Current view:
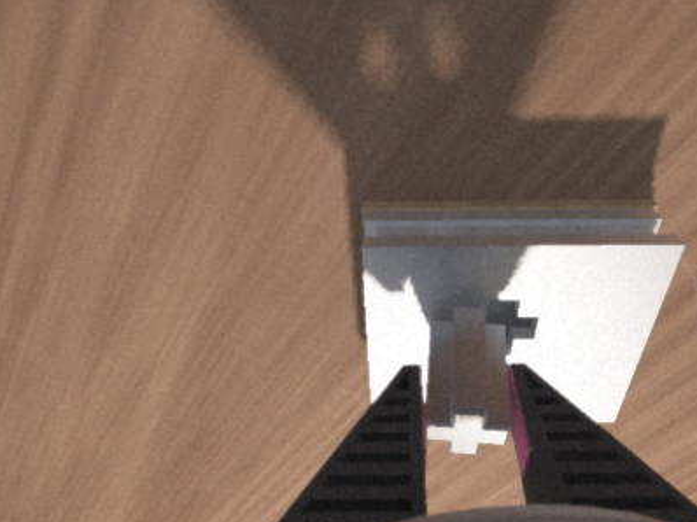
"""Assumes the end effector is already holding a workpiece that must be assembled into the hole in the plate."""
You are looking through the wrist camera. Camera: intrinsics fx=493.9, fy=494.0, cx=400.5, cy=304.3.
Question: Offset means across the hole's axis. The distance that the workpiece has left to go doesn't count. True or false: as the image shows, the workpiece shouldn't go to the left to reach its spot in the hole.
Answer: True

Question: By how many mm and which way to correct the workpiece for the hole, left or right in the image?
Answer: 9.9 mm right

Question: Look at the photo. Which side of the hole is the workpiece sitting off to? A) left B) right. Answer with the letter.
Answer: A

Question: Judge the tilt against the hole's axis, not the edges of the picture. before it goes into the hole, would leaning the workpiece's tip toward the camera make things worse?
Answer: yes

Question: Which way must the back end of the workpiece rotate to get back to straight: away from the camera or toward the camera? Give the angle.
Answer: Toward the camera, 8°

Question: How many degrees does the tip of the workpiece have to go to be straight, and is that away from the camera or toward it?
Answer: 8°, away from the camera

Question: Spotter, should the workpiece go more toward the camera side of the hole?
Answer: No

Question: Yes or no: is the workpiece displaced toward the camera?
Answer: Yes

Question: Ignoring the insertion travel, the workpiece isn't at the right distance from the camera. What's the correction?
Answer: Move it farther from the camera.

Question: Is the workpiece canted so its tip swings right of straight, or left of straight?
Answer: Right
